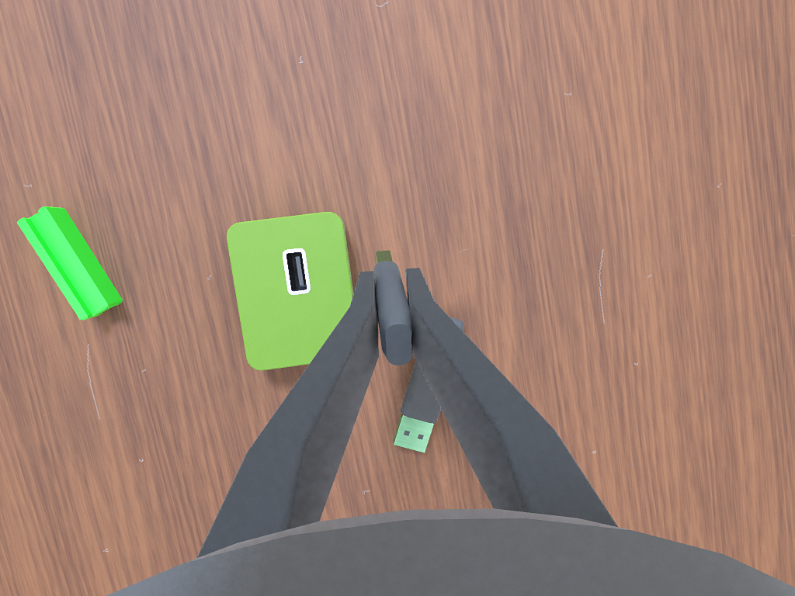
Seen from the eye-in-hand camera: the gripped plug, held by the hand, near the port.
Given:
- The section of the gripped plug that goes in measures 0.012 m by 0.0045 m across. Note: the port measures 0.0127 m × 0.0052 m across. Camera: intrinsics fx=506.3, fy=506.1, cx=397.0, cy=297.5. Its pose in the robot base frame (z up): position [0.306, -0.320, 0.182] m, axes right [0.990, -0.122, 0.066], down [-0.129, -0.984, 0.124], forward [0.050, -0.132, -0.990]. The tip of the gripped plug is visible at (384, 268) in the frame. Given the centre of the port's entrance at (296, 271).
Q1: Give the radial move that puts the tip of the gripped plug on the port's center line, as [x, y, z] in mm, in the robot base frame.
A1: [-28.5, 2.2, 0.0]
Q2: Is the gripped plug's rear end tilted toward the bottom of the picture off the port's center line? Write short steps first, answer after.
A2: Tip at (384, 268)
50 mm back along its center line: (398, 344)
If it were straight, that would be at (392, 282)
The difference has a component of 63.1 px toward the bottom of the picture
At about 4.3 px/mm, that's 63.1 / 4.3 = 14.7 mm
Its rear end leans asin(14.7 / 50) = 17° that way, so its tip points toward the top of the picture
So: yes
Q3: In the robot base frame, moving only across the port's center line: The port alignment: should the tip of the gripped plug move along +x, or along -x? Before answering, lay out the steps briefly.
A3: Move right ≈ -28.5 mm, along [0.99, -0.12, 0.00]
Move toward the bottom of the picture ≈ 1.3 mm, along [-0.12, -0.99, 0.00]
x: -28.5 × 0.99 + 1.3 × -0.12 = -28.4 mm
So: -x
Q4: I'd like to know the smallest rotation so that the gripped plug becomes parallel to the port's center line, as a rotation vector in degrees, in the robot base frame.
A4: [-17, 0, 0]
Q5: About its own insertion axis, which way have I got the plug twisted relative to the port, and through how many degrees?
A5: Clockwise, through 3 degrees.
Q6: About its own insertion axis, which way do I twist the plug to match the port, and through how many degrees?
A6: Counterclockwise, through 3 degrees.
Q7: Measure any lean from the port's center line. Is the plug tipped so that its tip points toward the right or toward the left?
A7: Its tip points toward the left.
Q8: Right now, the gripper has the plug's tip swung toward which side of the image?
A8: Left
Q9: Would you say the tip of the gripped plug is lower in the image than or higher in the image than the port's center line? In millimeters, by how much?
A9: higher, 1.3 mm
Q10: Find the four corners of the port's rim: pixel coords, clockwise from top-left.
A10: (285, 253), (301, 251), (307, 289), (291, 291)
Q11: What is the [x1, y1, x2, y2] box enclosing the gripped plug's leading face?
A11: [375, 250, 391, 285]
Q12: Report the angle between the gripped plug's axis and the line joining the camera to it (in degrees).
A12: 21°
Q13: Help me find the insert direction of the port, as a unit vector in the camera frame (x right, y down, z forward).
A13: [-0.07, -0.12, 0.99]
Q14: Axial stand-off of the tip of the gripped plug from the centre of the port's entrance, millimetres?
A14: Unclear when looking along the axis: roughly 1 to 18 mm. A look from the side would settle it.
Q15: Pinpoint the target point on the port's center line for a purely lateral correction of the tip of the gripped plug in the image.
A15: (295, 272)
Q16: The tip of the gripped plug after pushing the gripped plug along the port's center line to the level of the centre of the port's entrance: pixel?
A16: (383, 267)
